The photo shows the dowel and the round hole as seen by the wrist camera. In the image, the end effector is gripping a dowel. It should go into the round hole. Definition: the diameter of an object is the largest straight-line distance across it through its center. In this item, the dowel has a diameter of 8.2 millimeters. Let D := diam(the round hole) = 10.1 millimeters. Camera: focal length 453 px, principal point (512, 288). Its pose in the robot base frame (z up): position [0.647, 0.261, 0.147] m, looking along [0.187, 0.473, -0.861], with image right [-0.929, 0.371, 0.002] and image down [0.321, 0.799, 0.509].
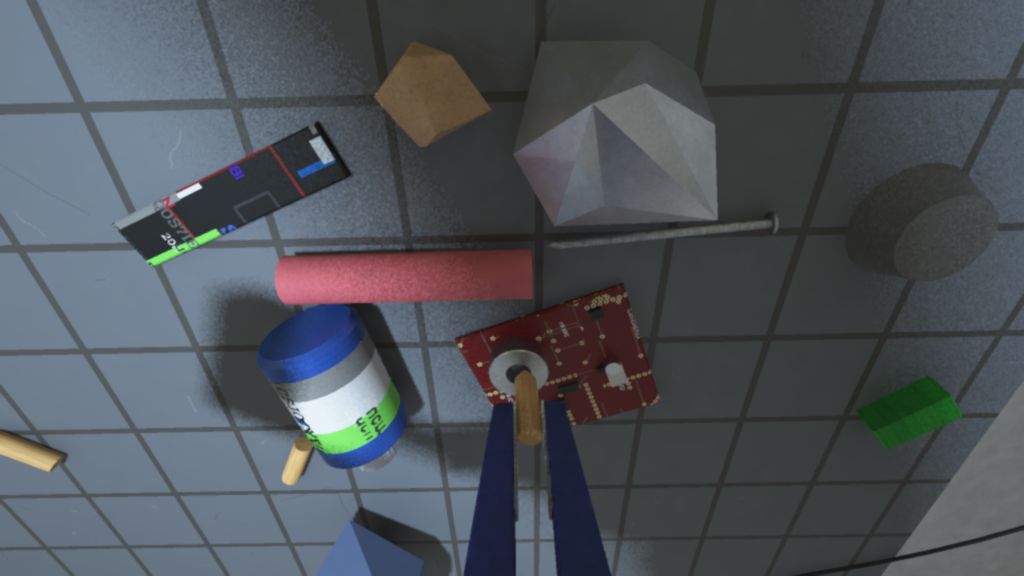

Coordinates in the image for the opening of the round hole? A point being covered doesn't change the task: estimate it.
(518, 374)

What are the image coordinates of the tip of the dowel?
(524, 372)

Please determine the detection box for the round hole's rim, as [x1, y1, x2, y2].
[505, 364, 531, 384]

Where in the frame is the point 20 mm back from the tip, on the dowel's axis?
(528, 411)

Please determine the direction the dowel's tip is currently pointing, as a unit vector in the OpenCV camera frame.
[-0.04, -0.51, 0.86]

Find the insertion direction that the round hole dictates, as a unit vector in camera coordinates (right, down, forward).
[0.00, -0.51, 0.86]

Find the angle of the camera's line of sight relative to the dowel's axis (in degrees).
41

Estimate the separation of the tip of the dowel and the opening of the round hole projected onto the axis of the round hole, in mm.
1.5

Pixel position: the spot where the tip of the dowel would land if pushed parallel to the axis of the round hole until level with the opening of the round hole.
(524, 369)

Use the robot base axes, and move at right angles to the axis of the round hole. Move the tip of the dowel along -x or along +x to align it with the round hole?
+x

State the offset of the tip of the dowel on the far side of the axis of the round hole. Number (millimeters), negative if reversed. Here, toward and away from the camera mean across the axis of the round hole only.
-2.1

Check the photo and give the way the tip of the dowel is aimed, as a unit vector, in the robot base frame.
[0.04, -0.01, -1.00]

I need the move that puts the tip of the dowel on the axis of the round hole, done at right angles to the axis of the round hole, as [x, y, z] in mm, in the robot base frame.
[2.9, 1.2, 0.0]
